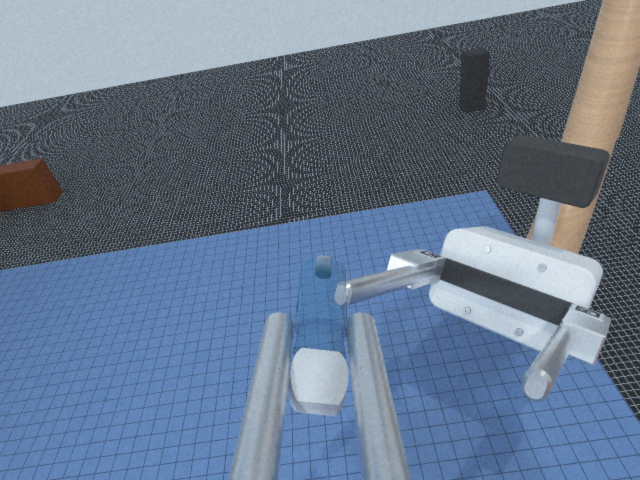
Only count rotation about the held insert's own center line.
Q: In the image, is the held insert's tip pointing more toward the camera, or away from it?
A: Away
